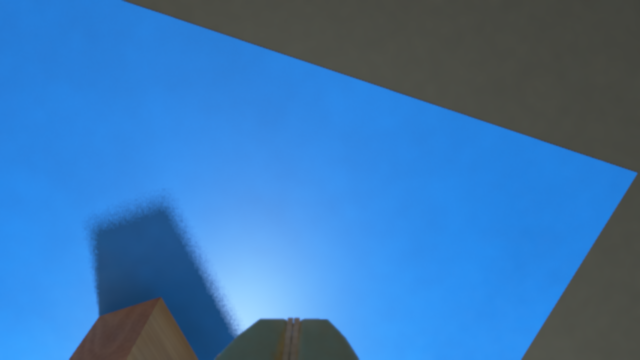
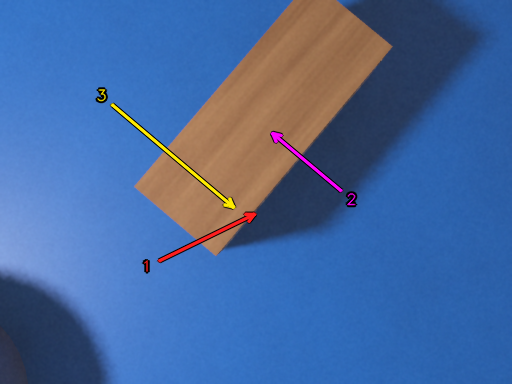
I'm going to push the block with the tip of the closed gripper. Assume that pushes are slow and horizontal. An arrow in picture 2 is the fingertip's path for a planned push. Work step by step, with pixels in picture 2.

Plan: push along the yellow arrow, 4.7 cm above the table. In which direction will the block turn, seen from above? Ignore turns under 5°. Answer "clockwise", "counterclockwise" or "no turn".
Center of mass: [263, 127]
Path: [112, 105] to [233, 207]
Looking along the push, its line passes 3.9 cm right of the center of mass.
Pushing on the right turns it counterclockwise.
Answer: counterclockwise
